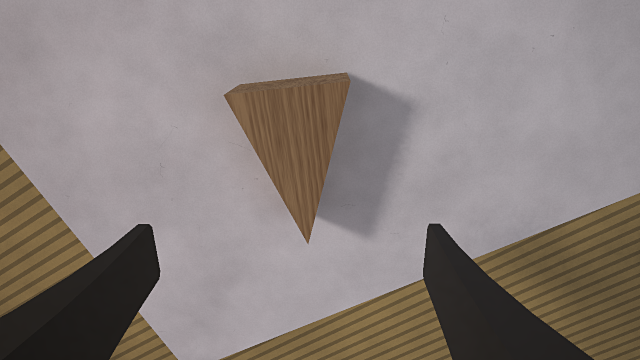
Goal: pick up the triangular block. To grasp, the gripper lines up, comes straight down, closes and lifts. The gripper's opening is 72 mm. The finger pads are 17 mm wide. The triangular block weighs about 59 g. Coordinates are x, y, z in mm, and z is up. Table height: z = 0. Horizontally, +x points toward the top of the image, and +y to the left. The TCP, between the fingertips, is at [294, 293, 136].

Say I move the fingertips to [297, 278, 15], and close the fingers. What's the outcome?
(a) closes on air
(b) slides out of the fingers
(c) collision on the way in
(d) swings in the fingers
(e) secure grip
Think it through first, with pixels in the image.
Open fingertips: [271, 129] and [402, 128]
Their height above the table: 15 mm
Way in: a finger hits the triangular block at [262, 153].
Answer: c
